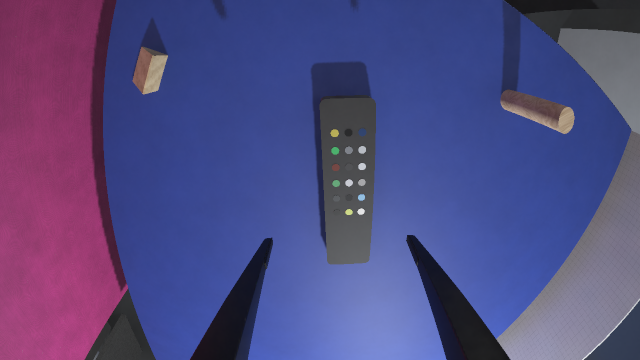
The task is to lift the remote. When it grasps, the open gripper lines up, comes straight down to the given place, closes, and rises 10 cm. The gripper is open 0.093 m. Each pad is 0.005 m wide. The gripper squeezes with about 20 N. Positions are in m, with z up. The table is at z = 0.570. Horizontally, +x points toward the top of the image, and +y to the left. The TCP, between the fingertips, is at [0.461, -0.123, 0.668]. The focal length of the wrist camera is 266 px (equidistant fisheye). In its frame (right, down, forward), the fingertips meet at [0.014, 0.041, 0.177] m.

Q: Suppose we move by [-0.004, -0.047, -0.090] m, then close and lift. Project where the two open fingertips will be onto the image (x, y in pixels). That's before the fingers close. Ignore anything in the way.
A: [335, 187] and [425, 186]

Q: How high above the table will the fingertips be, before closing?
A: 0.008 m

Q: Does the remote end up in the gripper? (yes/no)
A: no

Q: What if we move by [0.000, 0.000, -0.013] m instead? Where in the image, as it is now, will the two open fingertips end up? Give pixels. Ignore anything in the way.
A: [275, 229] and [401, 227]

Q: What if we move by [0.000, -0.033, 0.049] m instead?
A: [320, 297] and [476, 282]

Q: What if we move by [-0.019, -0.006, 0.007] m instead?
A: [283, 267] and [412, 263]

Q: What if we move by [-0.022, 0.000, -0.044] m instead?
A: [283, 229] and [389, 227]
